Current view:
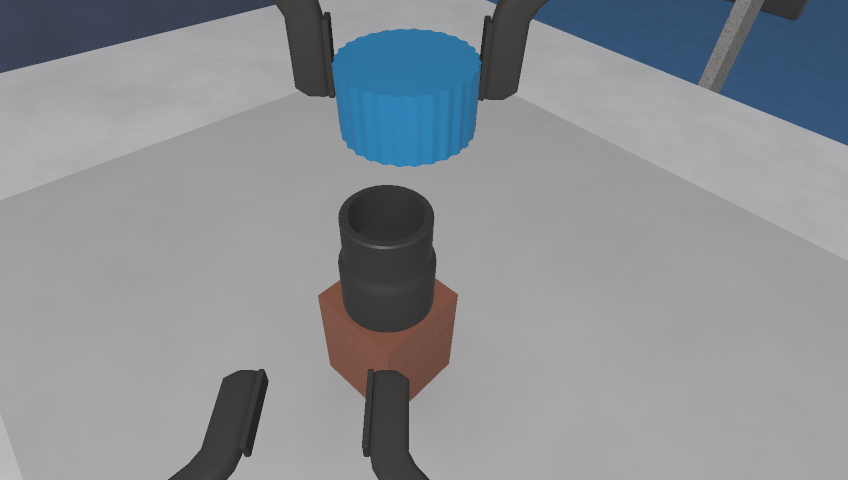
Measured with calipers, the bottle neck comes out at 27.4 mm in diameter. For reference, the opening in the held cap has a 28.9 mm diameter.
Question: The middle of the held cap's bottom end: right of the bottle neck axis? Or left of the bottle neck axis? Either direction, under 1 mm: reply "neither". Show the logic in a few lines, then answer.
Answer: Bottom at [407, 126], bottle neck at [386, 213]
Gap along the axis ≈ 27.2 mm
Pushed straight on, it lands at [406, 208]
Its miss has a component of 20.3 px right
Scale that way ≈ 3.49 px/mm
Offset = 20.3 / 3.49 = 5.8 mm
So: right
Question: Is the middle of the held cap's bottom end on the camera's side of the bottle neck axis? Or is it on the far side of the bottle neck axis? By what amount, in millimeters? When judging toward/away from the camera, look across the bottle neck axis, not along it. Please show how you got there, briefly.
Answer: Bottom at [407, 126], bottle neck at [386, 213]
Gap along the axis ≈ 27.2 mm
Pushed straight on, it lands at [406, 208]
Its miss has a component of 5.0 px away from the camera
Scale that way ≈ 2.3 px/mm
Offset = 5.0 / 2.3 = 2.2 mm
So: far side, 2.2 mm
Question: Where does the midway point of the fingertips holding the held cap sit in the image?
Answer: [406, 94]
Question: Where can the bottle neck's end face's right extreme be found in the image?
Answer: [432, 213]
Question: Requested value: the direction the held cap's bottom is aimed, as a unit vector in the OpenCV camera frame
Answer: [0.01, 0.70, 0.71]
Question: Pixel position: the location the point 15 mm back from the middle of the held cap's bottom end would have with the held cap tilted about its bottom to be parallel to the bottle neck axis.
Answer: [408, 69]
